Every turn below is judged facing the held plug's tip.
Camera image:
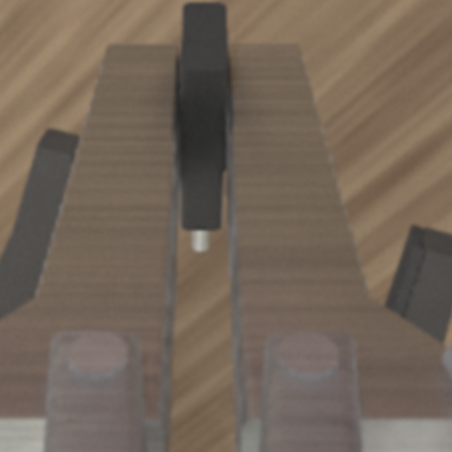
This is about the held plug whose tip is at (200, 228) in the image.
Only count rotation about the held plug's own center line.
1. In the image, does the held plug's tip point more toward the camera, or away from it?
away
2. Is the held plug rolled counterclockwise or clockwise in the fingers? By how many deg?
0 deg
